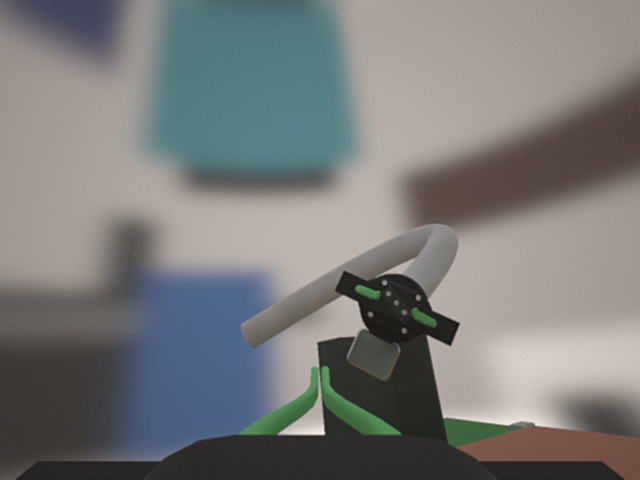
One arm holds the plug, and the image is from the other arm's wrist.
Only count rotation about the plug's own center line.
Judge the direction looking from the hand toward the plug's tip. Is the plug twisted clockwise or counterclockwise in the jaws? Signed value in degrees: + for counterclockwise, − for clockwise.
26
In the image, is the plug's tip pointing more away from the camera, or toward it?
toward
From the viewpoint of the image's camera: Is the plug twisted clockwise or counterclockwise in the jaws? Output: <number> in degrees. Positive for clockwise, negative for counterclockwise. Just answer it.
26
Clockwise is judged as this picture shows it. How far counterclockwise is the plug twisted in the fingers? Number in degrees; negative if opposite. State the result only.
-26
